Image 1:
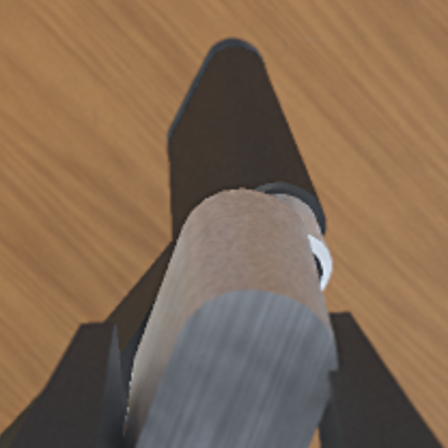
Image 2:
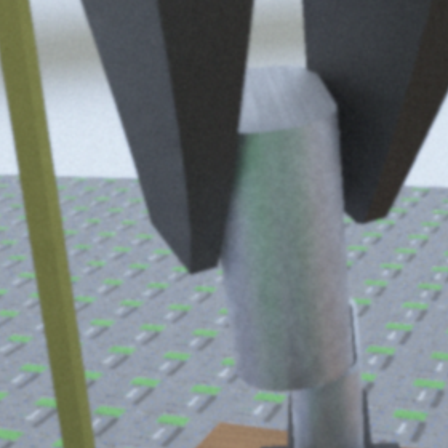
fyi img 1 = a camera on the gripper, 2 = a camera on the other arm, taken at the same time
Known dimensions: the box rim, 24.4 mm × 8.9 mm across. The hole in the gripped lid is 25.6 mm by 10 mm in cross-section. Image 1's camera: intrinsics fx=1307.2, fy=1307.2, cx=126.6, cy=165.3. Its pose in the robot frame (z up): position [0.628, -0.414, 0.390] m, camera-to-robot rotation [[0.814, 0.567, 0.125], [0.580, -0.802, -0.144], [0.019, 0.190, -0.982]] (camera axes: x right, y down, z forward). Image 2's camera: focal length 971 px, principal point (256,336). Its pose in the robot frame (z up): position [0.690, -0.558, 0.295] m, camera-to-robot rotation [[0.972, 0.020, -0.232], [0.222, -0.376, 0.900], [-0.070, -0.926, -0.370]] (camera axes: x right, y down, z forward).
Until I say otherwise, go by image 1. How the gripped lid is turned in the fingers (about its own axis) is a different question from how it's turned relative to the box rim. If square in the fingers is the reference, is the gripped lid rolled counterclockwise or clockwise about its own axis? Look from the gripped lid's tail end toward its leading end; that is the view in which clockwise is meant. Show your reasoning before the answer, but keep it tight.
Across its leading end, its midline runs from (158,292) to (280,333)
Square in the fingers, that would run from (155,315) to (284,310)
So it's rolled about 22° clockwise
Answer: clockwise
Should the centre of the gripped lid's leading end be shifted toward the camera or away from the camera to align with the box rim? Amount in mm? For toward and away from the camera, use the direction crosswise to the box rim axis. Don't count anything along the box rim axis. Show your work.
Image 1: leading end at (219,313), box rim at (258,326)
Image 2: leading end at (287,332), box rim at (324,332)
Let g be the gap along the axis, d the offset away from image 1's camera, and s the offset to the right in image 1
s ≈ -4.2 mm
In image 1 it looks -2.2 mm out along the axis: 0.4 g + 0.92 d + 0.03 s = -2.2
In image 2 it looks 0.2 mm out along the axis: 0.89 g - 0.37 d + 0.26 s = 0.2
Solving: g = 0.4 mm, d = -2.4 mm
Answer: 2.4 mm away
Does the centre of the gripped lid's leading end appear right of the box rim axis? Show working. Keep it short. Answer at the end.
Leading end at (219,313), box rim at (258,326)
Gap along the axis ≈ 0.5 mm
Pushed straight on, it lands at (219,311)
Its miss has a component of 36.8 px left
Scale that way ≈ 8.8 px/mm
Offset = 36.8 / 8.8 = 4.2 mm
Answer: no
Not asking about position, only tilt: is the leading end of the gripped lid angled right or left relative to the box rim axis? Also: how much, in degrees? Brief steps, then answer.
Leading end at (219,313)
30 mm back along its center line: (223,436)
If it were straight, that would be at (235,438)
The difference has a component of 11.3 px left
At about 10.96 px/mm, that's 11.3 / 10.96 = 1.0 mm
Its tail end leans asin(1.0 / 30) = 2° that way, so its leading end points right
Answer: 2° right
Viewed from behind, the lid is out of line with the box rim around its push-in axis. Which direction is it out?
Counterclockwise
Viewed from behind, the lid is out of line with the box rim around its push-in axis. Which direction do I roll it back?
Clockwise
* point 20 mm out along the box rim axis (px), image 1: (274,404)
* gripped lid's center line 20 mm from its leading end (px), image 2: (272,187)
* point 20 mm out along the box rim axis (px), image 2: (318,186)
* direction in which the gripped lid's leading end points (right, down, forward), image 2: [0.11, 0.88, 0.46]
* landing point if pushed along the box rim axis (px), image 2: (287,335)
